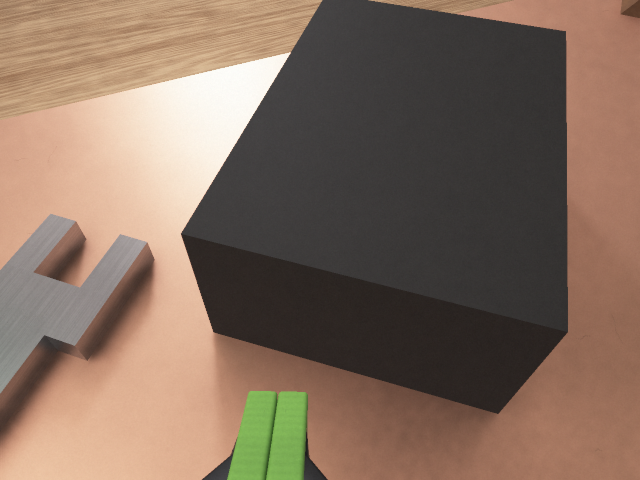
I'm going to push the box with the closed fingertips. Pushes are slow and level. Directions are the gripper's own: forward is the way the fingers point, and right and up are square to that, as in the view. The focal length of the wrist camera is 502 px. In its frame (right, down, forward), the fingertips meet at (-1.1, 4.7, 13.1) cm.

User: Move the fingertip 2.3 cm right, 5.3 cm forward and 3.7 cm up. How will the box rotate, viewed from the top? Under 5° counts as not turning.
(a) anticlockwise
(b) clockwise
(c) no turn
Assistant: c

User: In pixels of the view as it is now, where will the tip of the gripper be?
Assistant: (359, 229)
